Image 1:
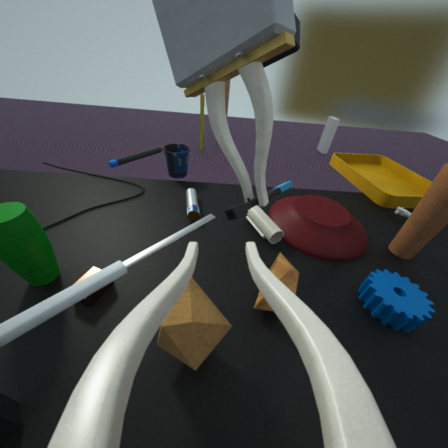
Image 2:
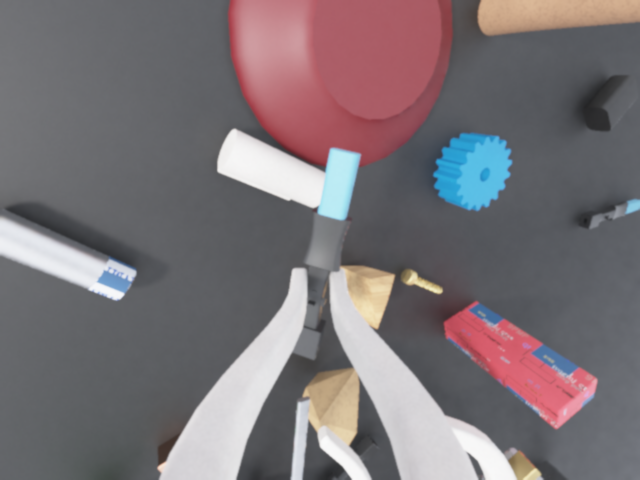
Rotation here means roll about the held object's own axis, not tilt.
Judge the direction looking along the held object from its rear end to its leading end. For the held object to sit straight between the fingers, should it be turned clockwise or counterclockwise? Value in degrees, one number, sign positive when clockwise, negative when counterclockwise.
-15
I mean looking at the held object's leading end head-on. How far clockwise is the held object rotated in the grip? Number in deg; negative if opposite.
-15
